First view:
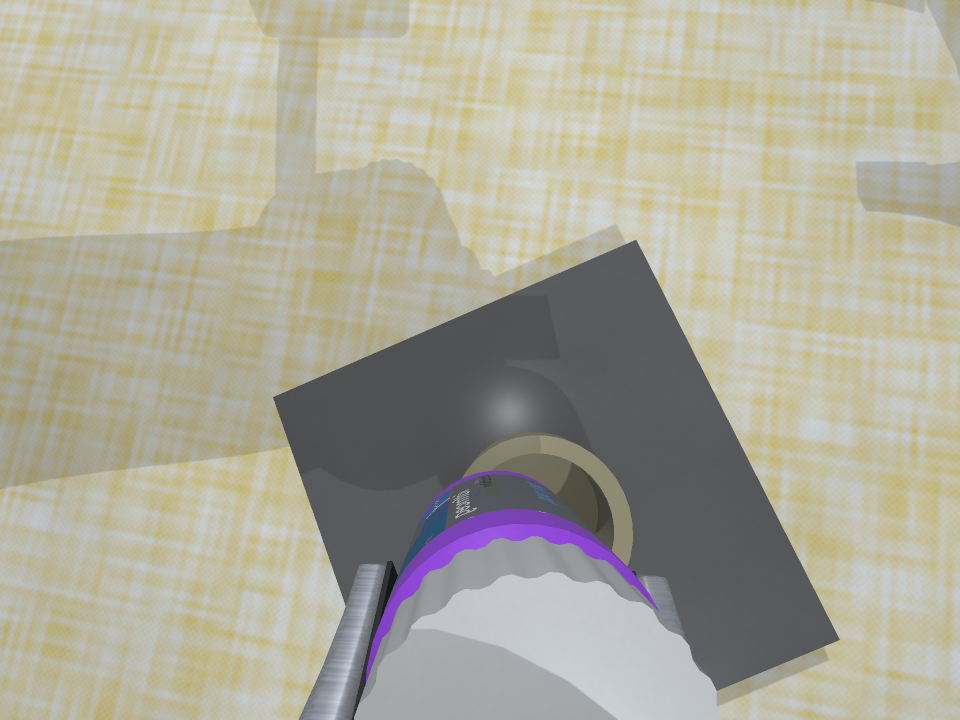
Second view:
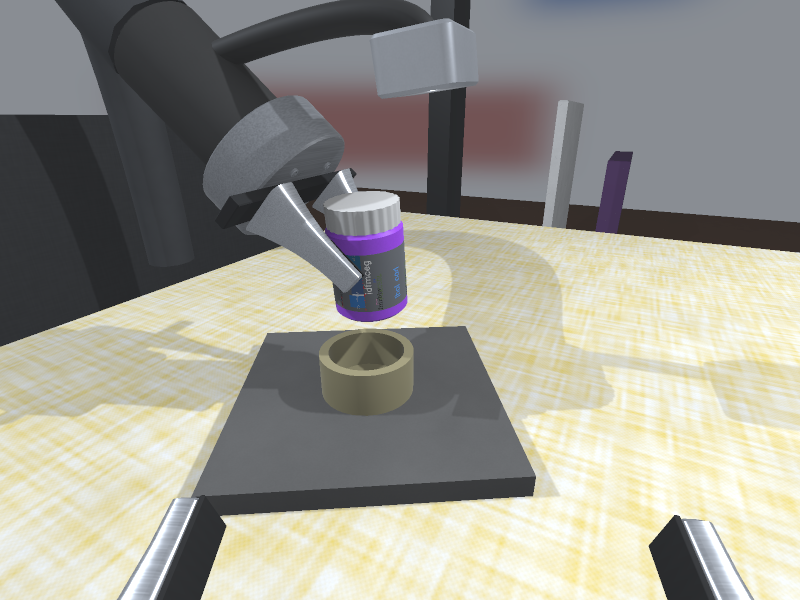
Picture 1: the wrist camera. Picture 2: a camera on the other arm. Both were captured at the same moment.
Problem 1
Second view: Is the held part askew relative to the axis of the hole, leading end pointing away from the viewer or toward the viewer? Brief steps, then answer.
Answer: If it were straight, the held part would be seen about 66° from end-on
It's seen about 61° from end-on
Its tail end leans 66 - 61 = 5° toward the viewer, so its leading end points away from the viewer
Final answer: away
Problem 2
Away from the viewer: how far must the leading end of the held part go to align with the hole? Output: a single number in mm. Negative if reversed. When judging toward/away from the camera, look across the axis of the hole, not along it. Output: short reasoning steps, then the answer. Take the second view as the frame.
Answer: The second view: leading end at (372, 305), hole at (366, 349)
The first view: leading end at (496, 555), hole at (539, 528)
Let g be the gap along the axis, d the offset away from the second view's camera, and s the offset to the right in the second view
s ≈ 4.2 mm
In the second view it looks 25.9 mm out along the axis: 0.87 g + 0.5 d = 25.9
In the first view it looks -11.8 mm across the axis (right is positive): -0.99 d - 0.17 s = -11.8
Solving: g = 23.3 mm, d = 11.2 mm
Final answer: -11.2
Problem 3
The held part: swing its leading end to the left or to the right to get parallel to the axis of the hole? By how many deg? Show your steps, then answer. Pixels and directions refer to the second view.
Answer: Leading end at (372, 305)
50 mm back along its center line: (363, 223)
If it were straight, that would be at (369, 220)
The difference has a component of 5.9 px to the left
At about 1.87 px/mm, that's 5.9 / 1.87 = 3.2 mm
Its tail end leans asin(3.2 / 50) = 4° that way, so its leading end points to the right
Final answer: left, 4°
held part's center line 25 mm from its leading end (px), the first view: (506, 603)
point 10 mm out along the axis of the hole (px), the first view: (541, 538)
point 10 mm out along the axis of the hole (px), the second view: (365, 334)
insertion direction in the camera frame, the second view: [0.00, 0.92, 0.39]
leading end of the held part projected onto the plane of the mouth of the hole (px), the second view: (373, 340)
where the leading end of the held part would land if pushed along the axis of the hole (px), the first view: (499, 529)
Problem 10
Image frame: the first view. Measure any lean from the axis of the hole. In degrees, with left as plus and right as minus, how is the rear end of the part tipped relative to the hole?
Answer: -6°
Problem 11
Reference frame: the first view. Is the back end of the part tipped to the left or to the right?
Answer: right
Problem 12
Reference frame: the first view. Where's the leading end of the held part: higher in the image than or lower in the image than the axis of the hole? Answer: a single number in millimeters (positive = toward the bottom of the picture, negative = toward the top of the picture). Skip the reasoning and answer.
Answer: 0.6
